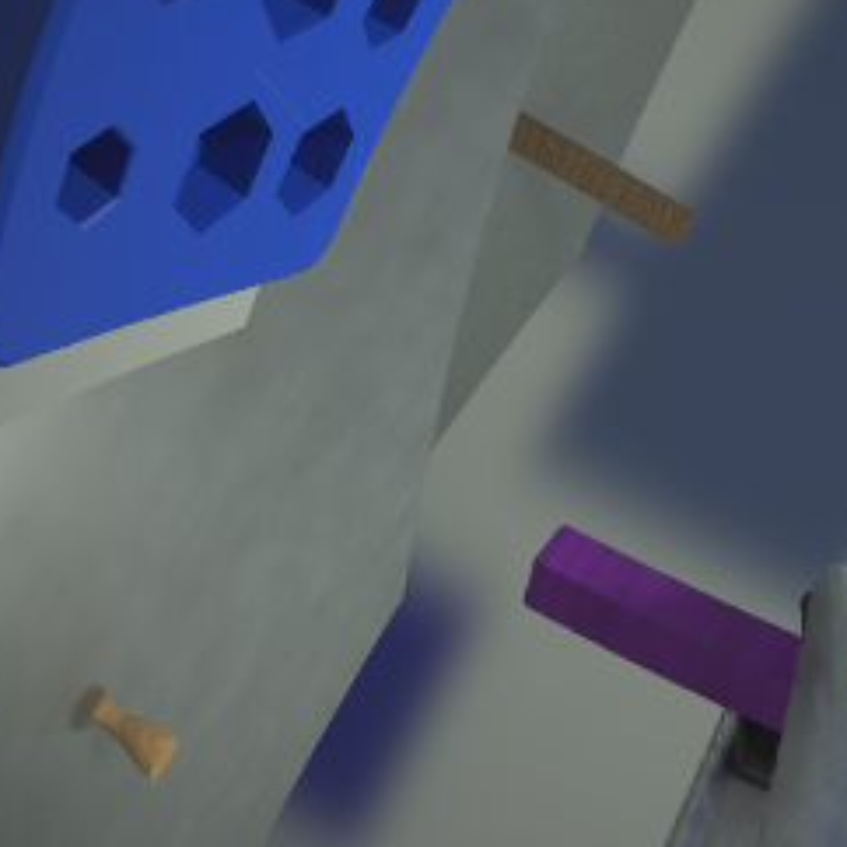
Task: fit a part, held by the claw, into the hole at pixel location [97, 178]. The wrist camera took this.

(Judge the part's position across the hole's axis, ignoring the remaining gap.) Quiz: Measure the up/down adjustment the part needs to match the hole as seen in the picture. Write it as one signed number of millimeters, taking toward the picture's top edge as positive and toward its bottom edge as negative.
+9.2 mm
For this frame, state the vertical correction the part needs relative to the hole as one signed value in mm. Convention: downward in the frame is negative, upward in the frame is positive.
+9.2 mm
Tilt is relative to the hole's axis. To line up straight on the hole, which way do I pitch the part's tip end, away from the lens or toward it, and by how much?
Toward the lens, 20°
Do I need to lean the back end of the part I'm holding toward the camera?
No.
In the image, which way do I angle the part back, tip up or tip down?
Tip up
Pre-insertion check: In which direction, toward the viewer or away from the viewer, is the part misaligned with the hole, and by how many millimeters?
Away from the viewer, 11.3 mm
